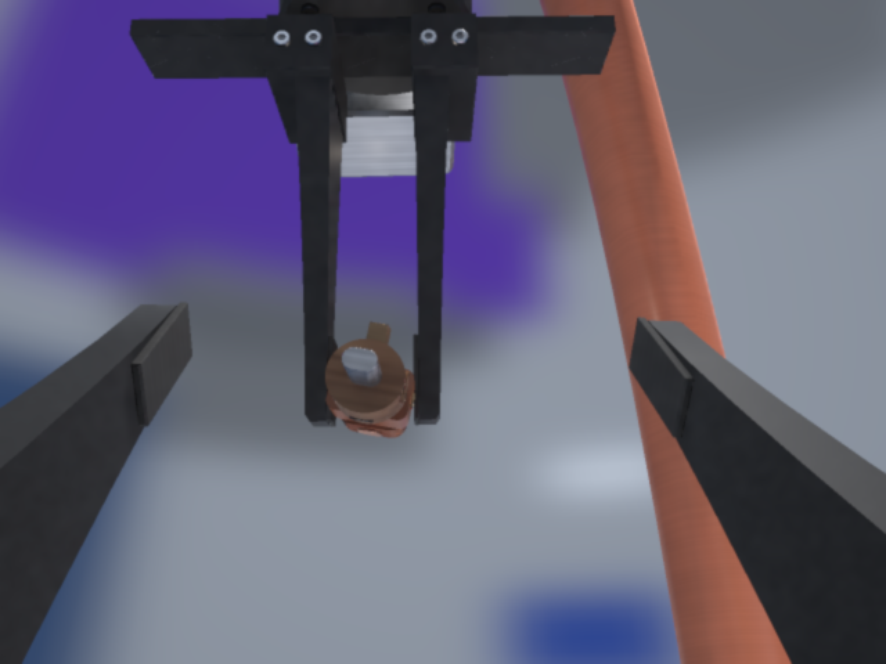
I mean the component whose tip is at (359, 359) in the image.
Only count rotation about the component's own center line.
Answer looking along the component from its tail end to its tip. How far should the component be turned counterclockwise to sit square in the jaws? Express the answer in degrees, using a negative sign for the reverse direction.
-11
